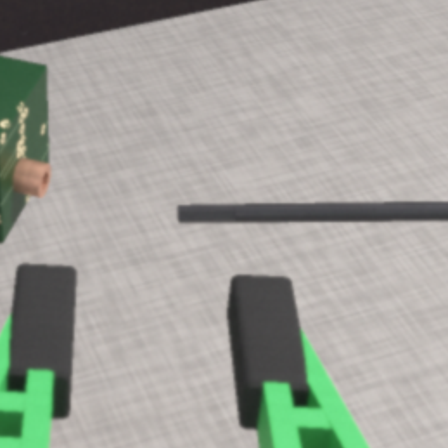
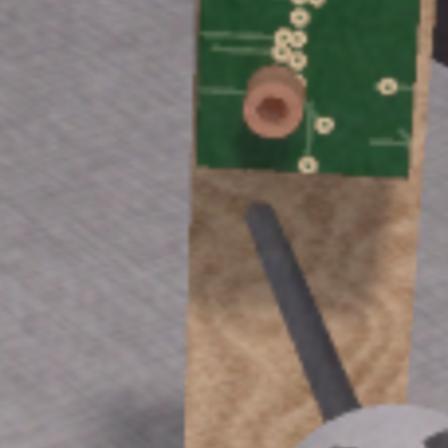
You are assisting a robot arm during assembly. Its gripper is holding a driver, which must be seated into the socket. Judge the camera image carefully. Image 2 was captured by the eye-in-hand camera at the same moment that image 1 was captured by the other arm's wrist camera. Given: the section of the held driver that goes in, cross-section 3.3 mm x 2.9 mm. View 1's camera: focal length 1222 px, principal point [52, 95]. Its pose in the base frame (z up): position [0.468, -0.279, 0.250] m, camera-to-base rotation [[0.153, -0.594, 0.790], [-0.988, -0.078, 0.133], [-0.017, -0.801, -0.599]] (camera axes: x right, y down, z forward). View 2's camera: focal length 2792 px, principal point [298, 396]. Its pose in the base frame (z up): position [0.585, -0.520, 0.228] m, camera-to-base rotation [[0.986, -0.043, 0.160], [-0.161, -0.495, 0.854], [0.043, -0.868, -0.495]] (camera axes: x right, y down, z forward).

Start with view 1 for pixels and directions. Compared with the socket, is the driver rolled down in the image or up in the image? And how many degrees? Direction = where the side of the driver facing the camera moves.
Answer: Unclear from this view: probably between 13 deg up and 18 deg down. I'd look again from closer, or from another side.
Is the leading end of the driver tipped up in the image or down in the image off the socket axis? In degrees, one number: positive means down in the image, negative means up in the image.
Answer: 14
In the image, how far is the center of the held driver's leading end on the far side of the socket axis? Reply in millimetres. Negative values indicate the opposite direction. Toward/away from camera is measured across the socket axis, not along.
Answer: 0.4
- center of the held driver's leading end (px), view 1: [178, 214]
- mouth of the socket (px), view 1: [44, 180]
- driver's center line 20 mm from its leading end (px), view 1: [295, 212]
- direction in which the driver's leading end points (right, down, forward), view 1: [-0.97, 0.04, 0.26]
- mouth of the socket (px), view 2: [272, 110]
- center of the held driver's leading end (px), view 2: [260, 215]
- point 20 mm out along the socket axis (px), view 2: [261, 191]
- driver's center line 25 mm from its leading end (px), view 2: [292, 294]
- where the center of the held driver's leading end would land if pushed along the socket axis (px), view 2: [274, 114]
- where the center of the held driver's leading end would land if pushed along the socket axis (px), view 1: [45, 182]
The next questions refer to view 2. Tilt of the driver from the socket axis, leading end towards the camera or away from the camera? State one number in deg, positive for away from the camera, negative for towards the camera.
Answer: 11
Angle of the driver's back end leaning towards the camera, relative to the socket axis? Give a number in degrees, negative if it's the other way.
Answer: 11
